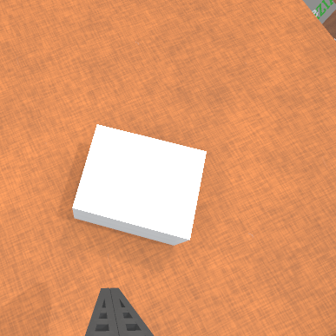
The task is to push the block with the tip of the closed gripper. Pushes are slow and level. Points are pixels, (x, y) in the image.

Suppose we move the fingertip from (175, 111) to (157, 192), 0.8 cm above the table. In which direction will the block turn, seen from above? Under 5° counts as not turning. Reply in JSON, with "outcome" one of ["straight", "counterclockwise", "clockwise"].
{"outcome": "clockwise"}
